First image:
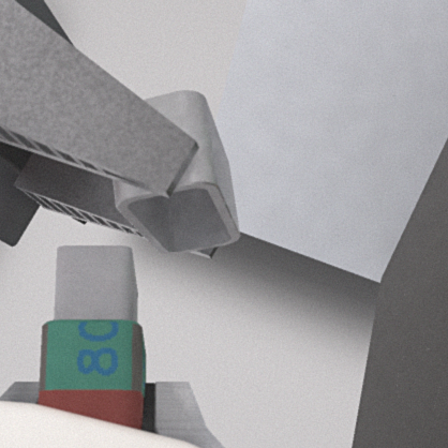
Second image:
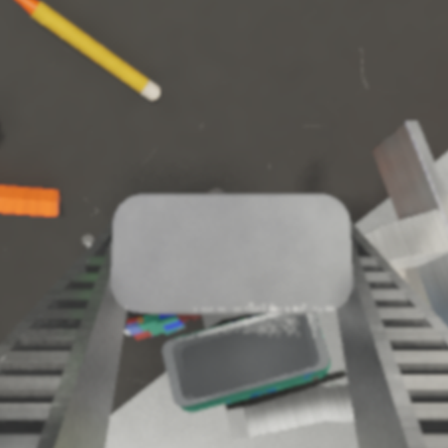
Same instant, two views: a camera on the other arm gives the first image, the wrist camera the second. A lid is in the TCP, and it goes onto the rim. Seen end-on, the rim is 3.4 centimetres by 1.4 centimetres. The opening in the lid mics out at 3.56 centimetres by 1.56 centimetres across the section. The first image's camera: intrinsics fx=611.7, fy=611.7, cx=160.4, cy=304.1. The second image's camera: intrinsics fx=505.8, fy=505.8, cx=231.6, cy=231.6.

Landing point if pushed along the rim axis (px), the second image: (234, 274)
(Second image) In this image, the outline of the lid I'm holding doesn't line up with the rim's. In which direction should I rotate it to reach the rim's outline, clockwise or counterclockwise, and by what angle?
Counterclockwise, 15°.
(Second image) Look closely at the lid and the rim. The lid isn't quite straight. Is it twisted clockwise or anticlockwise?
clockwise
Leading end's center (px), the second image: (231, 264)
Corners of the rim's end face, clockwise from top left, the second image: (160, 343), (312, 301), (332, 366), (174, 409)
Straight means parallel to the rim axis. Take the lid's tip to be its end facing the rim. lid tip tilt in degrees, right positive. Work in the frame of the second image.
-3
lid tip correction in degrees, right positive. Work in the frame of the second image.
3
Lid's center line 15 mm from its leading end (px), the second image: (231, 254)
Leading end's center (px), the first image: (184, 224)
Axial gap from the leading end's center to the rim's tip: 10.1 mm
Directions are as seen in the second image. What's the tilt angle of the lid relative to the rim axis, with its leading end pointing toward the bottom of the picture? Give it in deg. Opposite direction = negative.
-6
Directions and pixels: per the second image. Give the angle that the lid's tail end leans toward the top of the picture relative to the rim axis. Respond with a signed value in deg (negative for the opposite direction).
-6
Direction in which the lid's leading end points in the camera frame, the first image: [0.12, 0.97, -0.22]
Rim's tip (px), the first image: (102, 273)
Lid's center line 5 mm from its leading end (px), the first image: (181, 202)
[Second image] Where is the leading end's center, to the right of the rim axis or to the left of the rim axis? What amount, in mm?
Left, 2.3 mm
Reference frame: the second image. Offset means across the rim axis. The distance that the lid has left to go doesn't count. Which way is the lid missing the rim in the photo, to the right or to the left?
It's missing it to the left.
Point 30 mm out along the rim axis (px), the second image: (238, 345)
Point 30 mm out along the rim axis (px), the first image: (105, 143)
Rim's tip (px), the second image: (245, 354)
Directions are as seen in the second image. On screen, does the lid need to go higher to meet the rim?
No
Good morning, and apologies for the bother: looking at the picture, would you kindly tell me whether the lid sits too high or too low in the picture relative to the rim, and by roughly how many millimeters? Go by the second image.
Too high, by 17.3 mm
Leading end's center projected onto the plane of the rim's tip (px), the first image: (185, 270)
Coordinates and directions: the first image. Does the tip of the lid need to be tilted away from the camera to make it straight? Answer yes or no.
no
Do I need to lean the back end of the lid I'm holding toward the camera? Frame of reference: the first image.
No.
